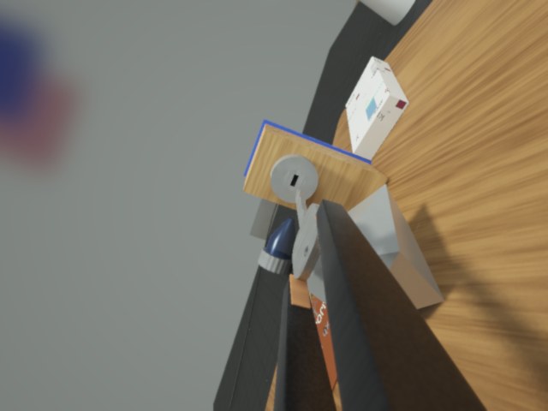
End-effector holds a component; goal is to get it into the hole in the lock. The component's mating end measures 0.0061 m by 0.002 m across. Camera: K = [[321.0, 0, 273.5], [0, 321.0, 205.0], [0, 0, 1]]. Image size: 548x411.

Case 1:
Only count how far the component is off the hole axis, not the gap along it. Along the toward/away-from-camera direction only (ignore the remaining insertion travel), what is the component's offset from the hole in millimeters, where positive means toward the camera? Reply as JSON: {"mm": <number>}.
{"mm": 2}
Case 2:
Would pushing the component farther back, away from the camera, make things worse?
No
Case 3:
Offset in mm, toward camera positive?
2 mm
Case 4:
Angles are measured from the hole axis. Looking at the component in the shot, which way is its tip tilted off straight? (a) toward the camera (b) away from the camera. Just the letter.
a
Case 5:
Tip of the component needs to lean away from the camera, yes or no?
Yes
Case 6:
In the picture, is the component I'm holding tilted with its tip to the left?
No
